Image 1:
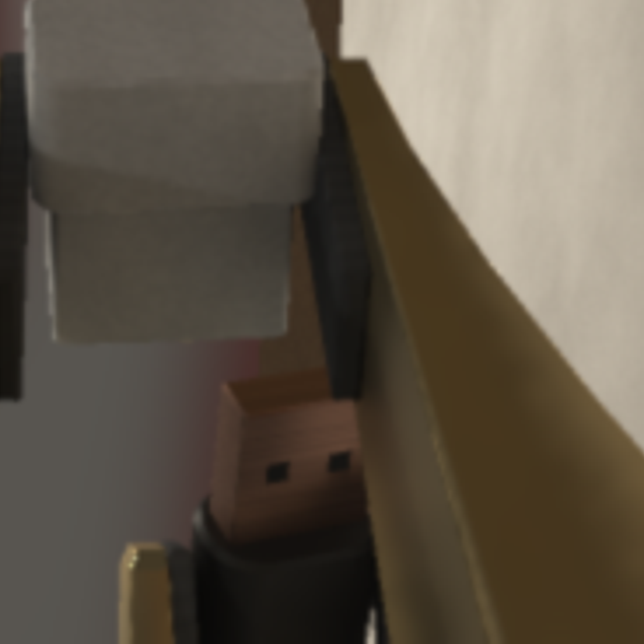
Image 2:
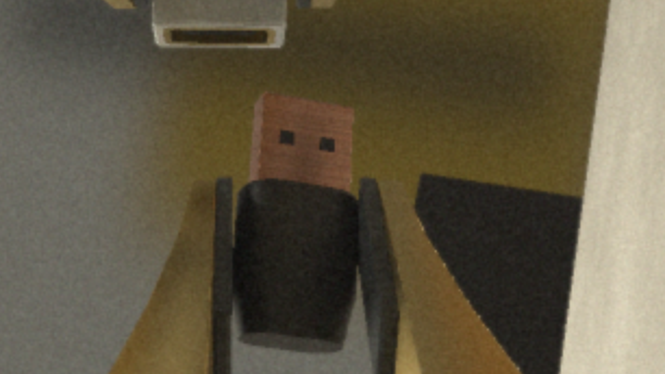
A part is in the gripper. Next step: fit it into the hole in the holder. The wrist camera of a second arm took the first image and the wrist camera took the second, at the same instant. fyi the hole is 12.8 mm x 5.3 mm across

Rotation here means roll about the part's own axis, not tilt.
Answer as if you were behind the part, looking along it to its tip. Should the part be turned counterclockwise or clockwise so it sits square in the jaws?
counterclockwise
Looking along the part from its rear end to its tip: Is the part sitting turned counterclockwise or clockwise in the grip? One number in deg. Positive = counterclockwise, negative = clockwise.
-16
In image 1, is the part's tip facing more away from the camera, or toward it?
toward
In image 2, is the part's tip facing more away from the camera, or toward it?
away
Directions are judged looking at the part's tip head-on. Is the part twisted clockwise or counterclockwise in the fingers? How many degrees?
counterclockwise, 16 degrees
